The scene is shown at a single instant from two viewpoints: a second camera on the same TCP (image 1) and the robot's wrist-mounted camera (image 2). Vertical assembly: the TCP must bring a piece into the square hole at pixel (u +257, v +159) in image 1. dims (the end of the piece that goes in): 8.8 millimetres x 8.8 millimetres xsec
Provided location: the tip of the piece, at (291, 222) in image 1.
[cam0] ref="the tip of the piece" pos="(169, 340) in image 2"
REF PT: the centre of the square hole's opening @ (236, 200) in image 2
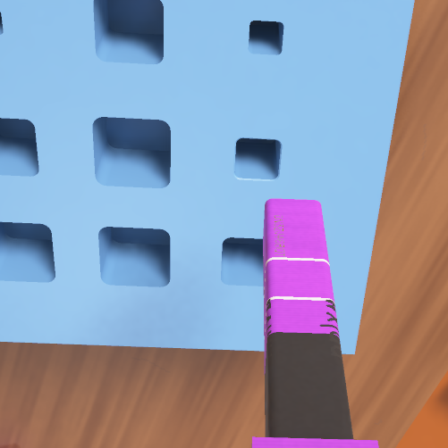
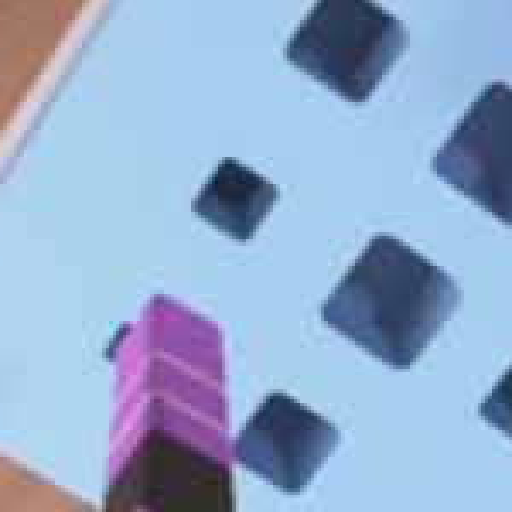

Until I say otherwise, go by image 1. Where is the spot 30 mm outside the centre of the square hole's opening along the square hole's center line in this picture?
(260, 238)

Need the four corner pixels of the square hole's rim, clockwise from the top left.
(236, 138), (281, 140), (277, 180), (234, 178)

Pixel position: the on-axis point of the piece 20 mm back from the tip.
(296, 296)

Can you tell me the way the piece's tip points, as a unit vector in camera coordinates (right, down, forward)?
[-0.01, -0.54, 0.84]

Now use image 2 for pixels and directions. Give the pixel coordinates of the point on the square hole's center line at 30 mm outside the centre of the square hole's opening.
(245, 269)

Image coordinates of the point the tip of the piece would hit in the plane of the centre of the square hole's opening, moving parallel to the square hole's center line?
(172, 237)

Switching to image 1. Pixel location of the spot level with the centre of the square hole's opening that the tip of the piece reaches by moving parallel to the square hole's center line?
(281, 120)

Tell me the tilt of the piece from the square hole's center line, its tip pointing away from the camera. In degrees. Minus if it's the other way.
1

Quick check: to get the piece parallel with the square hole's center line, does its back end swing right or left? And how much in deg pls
1° right

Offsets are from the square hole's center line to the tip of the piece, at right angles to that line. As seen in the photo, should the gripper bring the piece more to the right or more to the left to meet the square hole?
It should bring it more to the left.

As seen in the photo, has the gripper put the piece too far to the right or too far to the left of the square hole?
It has put it too far to the right.

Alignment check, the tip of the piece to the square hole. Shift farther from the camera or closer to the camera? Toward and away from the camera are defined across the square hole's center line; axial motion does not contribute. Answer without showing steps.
Farther

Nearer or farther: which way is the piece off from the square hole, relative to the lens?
Nearer
